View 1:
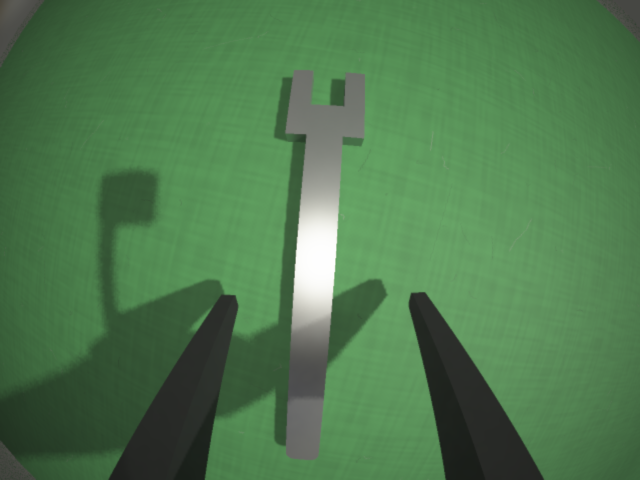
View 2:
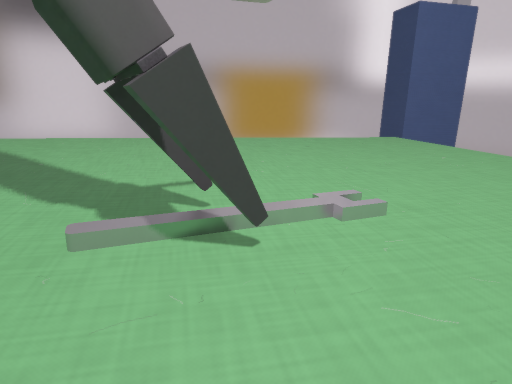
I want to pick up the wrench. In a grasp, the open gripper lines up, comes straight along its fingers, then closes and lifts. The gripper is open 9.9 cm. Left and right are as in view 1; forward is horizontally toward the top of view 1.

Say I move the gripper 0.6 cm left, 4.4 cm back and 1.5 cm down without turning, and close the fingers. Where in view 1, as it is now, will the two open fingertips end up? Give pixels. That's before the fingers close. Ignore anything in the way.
(238, 361) and (391, 360)

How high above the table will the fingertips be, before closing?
0.8 cm

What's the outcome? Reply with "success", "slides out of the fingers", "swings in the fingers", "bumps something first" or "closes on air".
swings in the fingers

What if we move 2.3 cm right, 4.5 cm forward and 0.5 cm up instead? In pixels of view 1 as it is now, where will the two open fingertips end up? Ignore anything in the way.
(274, 220) and (448, 219)

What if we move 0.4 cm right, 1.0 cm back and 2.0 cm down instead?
(252, 310) and (406, 308)

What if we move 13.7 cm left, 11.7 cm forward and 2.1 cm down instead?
(106, 146) and (203, 128)
